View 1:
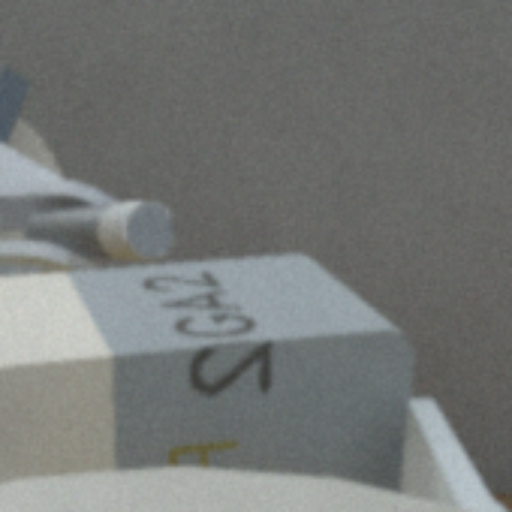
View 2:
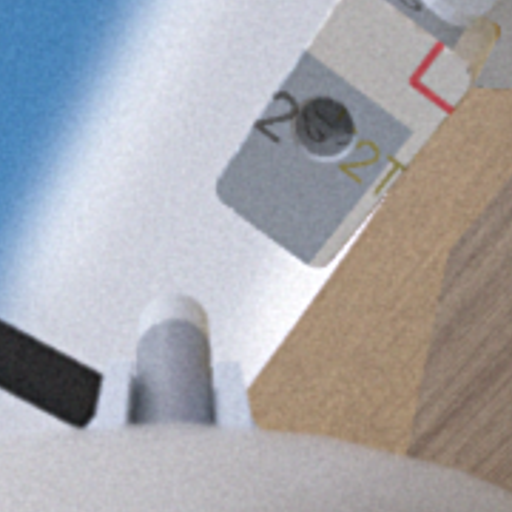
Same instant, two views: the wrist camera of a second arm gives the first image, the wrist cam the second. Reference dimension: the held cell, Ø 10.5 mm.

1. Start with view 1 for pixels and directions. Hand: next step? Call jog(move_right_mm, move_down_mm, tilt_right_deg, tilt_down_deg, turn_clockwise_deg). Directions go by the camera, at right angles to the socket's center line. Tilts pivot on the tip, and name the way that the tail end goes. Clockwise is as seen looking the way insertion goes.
jog(-14.5, -0.4, 17, -14, 0)
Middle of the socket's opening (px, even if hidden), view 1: [140, 345]
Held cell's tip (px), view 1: [150, 230]
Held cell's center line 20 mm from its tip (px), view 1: [99, 232]
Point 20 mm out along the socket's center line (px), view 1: [111, 298]
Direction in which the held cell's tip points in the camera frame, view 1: [0.52, 0.13, -0.84]
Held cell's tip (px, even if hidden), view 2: [174, 325]
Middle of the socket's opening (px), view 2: [323, 129]
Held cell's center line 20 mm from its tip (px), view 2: [173, 381]
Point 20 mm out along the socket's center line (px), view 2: [292, 167]
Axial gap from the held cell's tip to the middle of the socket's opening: 56 mm
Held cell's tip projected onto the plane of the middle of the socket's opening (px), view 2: [282, 188]
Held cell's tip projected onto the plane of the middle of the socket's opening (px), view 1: [244, 338]
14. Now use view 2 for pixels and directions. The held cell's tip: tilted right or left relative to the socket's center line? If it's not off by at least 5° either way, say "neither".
Left
